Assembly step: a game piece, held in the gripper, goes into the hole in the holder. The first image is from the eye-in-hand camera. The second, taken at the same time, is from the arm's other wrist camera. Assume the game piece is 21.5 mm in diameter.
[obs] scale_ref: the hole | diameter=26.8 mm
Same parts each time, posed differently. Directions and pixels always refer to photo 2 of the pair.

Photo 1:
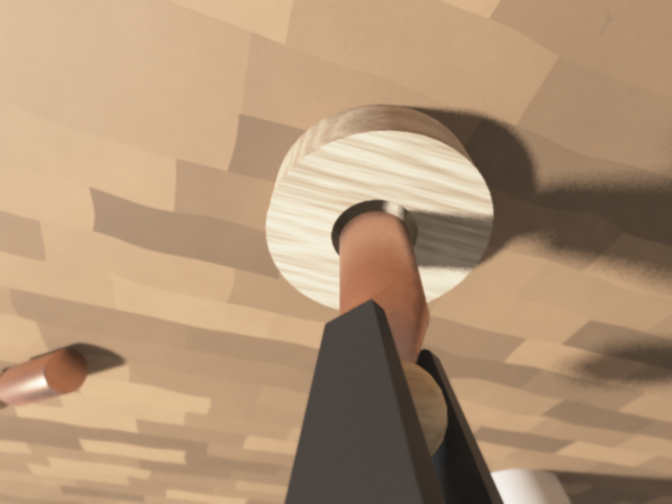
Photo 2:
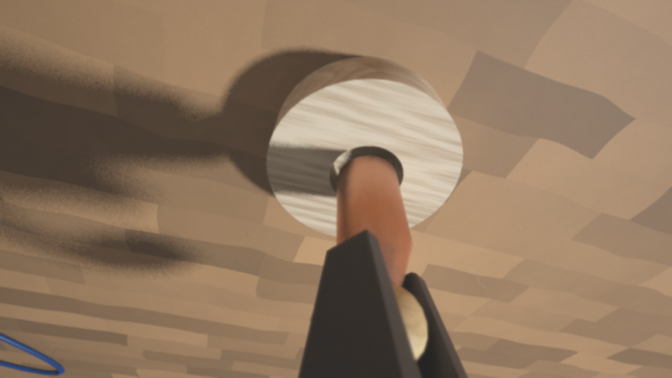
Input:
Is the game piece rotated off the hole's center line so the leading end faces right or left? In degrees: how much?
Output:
0°

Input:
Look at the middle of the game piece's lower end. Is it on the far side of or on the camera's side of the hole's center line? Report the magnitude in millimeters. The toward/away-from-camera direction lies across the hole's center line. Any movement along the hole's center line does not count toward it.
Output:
0.0 mm

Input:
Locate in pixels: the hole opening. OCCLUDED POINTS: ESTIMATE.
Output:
(366, 177)

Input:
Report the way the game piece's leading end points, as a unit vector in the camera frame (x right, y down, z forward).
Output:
[0.01, -0.64, 0.77]

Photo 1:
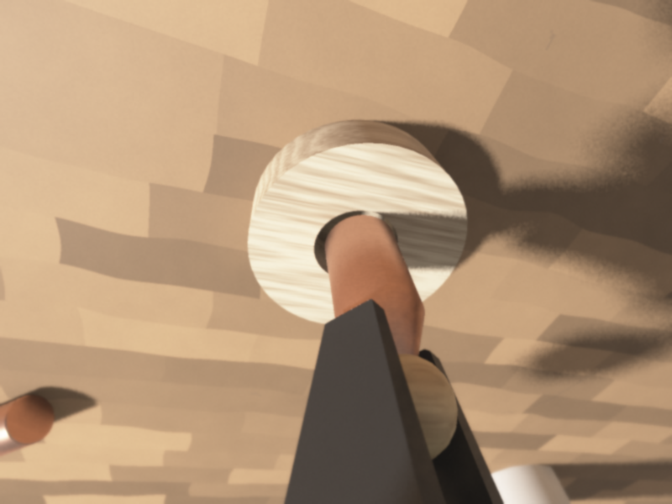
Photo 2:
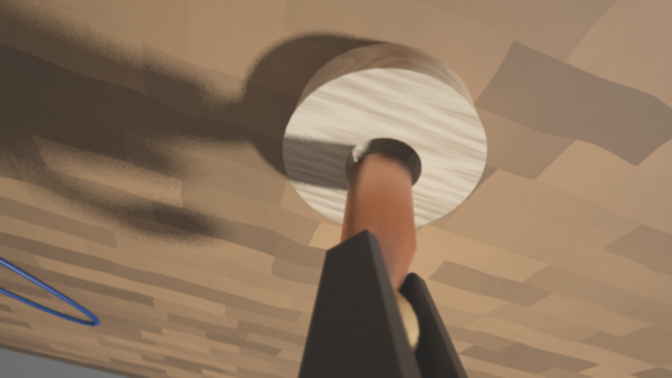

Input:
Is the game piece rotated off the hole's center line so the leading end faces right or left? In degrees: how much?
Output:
0°

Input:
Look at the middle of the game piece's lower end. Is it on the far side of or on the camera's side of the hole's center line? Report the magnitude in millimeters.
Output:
far side, 2.1 mm

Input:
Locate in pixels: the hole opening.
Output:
(382, 169)

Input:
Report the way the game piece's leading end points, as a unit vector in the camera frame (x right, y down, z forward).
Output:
[0.12, -0.67, 0.73]

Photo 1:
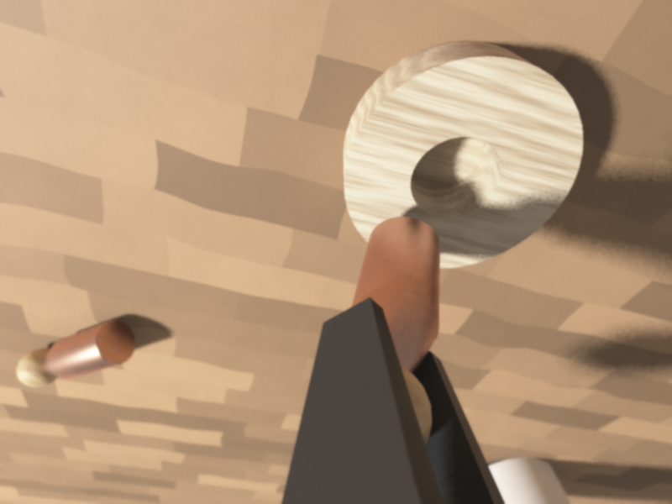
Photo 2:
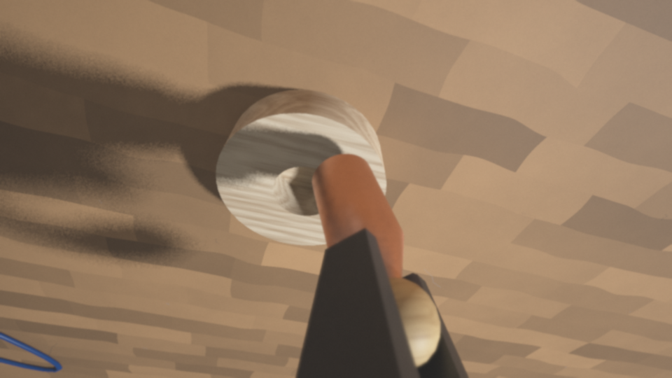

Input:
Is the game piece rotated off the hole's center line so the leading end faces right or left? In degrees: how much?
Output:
left, 12°

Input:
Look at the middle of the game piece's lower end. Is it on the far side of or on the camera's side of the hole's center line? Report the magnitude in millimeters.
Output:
camera's side, 17.5 mm

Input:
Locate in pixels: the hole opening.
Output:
(305, 192)

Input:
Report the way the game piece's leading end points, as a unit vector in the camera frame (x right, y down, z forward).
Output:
[-0.21, -0.62, 0.75]

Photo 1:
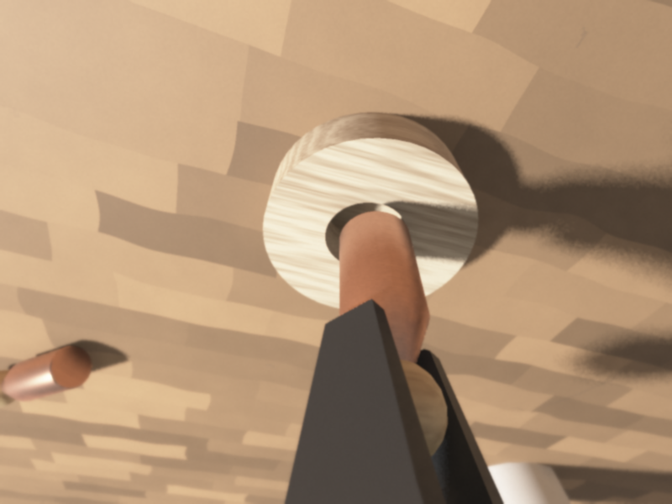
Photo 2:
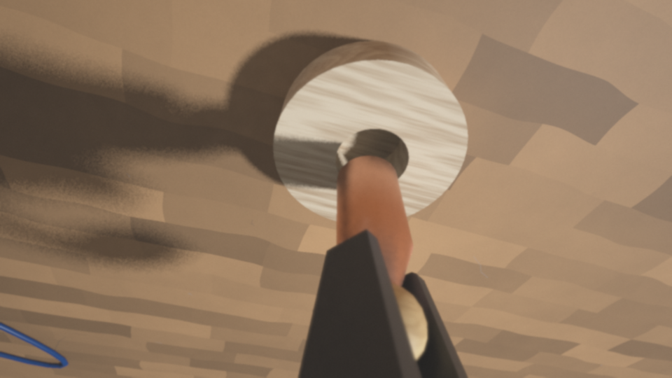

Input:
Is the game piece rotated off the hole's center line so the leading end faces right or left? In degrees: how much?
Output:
0°

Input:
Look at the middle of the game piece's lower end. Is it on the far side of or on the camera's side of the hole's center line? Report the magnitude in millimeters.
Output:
far side, 3.5 mm

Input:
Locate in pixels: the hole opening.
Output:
(372, 161)

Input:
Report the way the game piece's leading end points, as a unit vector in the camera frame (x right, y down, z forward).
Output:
[0.01, -0.64, 0.77]

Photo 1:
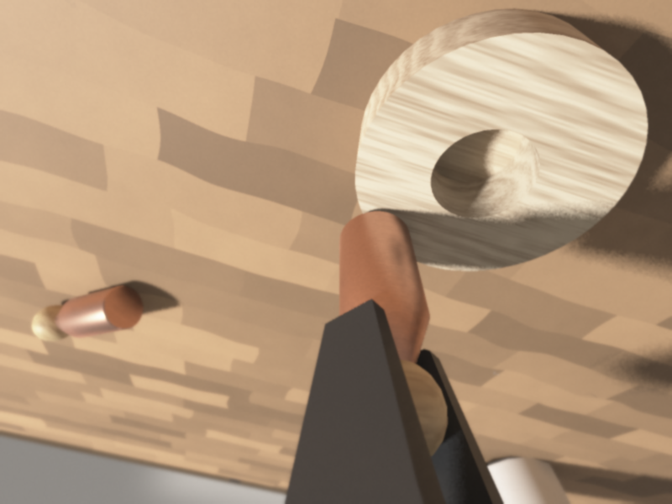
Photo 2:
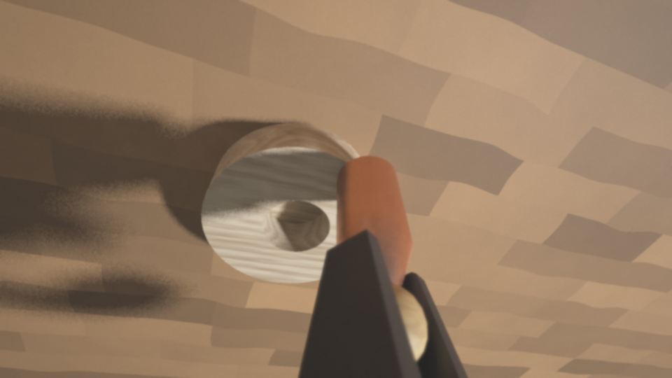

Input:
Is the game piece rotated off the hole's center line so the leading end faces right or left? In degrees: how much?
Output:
right, 6°

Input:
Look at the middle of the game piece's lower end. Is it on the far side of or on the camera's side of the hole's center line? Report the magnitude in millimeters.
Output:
camera's side, 20.1 mm

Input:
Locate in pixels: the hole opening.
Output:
(296, 227)

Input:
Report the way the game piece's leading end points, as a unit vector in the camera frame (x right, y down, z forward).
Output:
[0.01, -0.64, 0.77]
